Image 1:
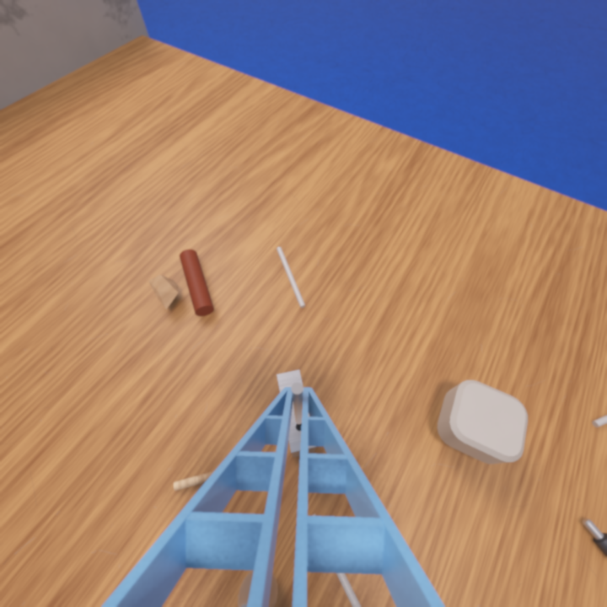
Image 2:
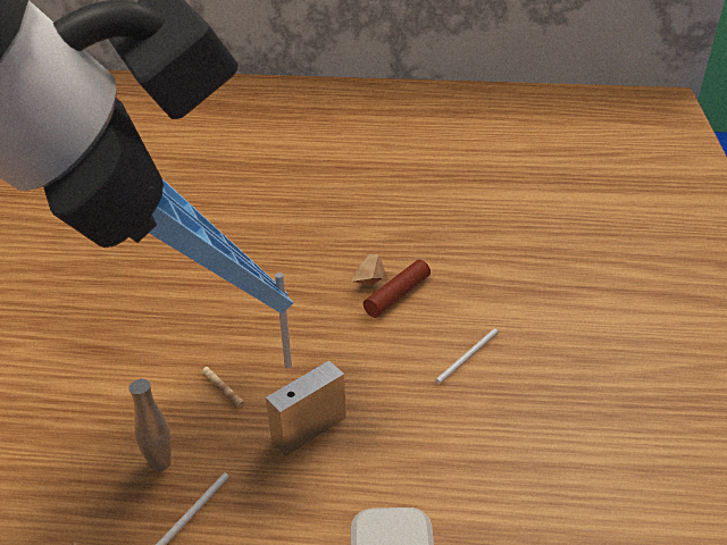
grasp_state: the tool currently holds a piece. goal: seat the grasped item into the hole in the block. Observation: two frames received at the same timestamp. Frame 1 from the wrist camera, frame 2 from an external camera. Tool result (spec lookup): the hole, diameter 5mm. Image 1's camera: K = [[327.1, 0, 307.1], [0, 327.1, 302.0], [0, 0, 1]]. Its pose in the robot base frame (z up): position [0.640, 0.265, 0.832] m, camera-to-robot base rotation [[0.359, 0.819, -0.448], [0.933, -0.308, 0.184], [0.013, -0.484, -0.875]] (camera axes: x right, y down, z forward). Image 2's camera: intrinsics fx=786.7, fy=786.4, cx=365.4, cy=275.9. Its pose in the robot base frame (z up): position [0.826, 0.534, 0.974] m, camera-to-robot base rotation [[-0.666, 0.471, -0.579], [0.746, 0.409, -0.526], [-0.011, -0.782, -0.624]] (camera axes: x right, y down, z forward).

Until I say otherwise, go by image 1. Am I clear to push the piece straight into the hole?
Yes. It's lined up and straight, so slide it straight in.
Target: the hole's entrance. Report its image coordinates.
(299, 426)
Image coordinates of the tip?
(299, 419)
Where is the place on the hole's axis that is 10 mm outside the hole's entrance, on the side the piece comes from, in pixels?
(299, 424)
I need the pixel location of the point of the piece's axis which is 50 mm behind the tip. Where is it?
(297, 399)
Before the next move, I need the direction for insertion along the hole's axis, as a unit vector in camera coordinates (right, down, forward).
[-0.01, 0.48, 0.87]
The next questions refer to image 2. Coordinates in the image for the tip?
(288, 365)
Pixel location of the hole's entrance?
(291, 394)
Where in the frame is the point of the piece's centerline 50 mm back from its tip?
(282, 302)
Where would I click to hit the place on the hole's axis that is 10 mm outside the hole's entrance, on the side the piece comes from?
(289, 383)
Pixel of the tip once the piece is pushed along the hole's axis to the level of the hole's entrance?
(291, 394)
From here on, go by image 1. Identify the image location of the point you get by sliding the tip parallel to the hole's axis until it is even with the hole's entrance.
(299, 426)
